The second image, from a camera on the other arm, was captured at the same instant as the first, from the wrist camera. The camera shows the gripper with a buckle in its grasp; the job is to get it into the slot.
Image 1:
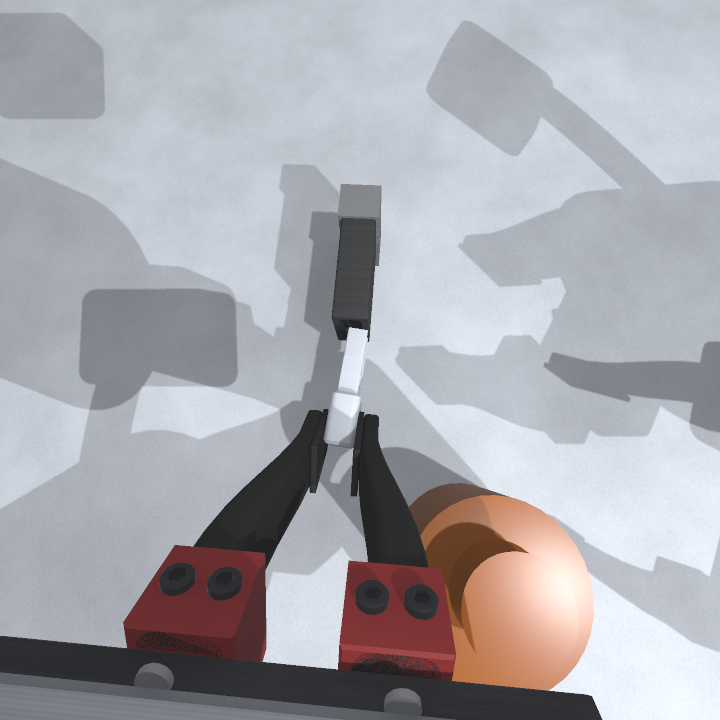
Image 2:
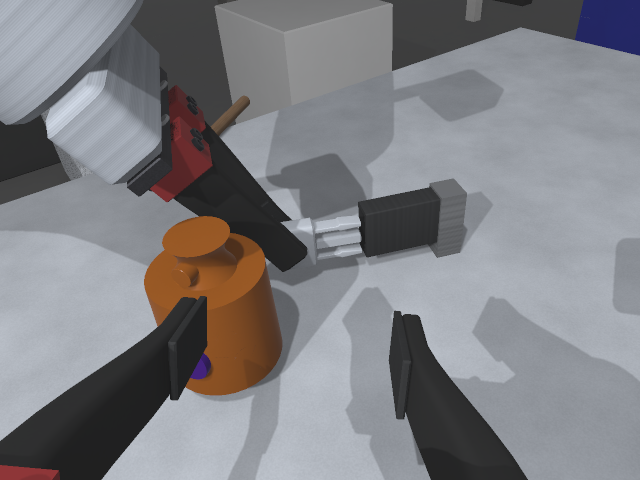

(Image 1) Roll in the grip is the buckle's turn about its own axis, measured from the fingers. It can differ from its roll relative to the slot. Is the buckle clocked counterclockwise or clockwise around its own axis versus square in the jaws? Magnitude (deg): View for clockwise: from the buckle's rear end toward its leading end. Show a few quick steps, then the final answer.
Across its leading end, its midline runs from (349, 335) to (367, 338)
Square in the fingers, that would run from (349, 335) to (367, 338)
So it's rolled about 0°
So: 0°
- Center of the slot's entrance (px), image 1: (351, 330)
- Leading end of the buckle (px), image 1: (358, 336)
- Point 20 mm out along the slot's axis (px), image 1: (347, 382)
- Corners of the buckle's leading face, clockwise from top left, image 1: (348, 327), (367, 330), (368, 345), (351, 342)
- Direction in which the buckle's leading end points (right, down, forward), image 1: [0.17, -0.96, 0.23]
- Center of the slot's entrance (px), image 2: (362, 230)
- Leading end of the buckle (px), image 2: (360, 234)
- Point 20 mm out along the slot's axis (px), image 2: (324, 238)
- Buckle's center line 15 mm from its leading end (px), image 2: (330, 239)
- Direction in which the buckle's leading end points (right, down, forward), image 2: [0.98, -0.16, 0.07]
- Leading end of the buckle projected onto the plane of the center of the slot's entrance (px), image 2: (364, 233)
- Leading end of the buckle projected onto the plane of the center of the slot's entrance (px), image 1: (359, 331)

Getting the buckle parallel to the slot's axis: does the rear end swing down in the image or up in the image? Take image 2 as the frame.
Down

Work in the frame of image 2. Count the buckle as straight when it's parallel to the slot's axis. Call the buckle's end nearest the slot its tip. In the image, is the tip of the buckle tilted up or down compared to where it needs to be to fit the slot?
down
